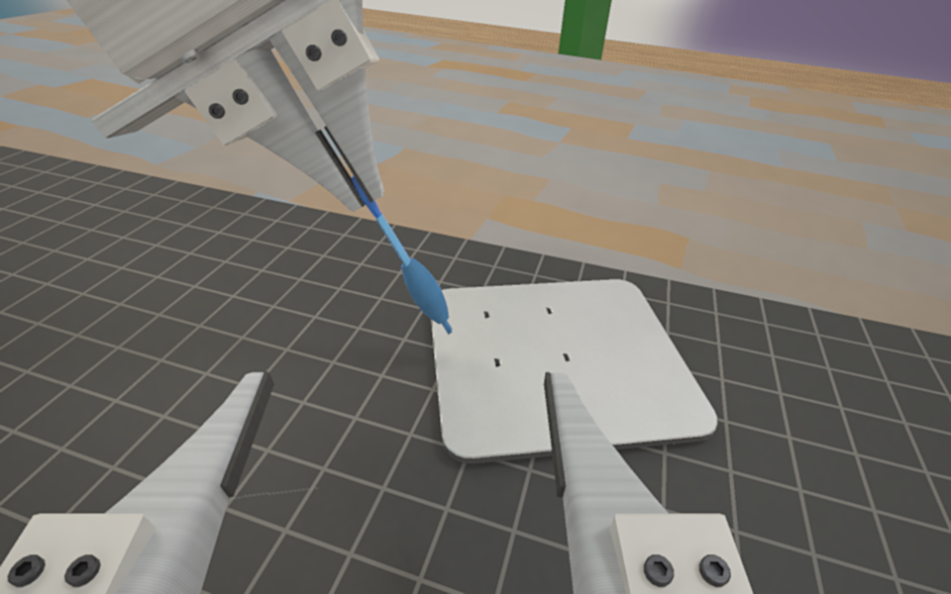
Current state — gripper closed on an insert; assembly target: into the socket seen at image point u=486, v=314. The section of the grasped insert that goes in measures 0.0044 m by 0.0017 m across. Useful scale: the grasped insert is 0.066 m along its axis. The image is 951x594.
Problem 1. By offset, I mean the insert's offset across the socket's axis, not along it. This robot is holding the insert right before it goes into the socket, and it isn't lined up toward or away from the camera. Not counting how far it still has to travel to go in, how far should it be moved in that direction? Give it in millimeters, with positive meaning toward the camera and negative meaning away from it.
-21.9 mm

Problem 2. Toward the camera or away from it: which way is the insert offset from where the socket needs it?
Toward

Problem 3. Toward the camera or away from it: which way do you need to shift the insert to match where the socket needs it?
Away

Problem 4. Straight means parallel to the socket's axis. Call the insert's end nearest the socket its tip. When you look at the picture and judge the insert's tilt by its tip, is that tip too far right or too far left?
The tip is too far right.

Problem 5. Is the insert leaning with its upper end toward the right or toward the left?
Its upper end is leaning toward the left.

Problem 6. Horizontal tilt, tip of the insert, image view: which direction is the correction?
Left

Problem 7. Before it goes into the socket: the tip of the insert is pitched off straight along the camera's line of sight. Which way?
Toward the lens

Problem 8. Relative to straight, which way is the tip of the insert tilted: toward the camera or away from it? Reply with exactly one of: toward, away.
toward

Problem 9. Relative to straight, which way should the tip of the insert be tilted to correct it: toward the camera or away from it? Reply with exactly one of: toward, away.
away

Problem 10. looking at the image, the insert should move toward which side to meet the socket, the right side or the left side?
the right side
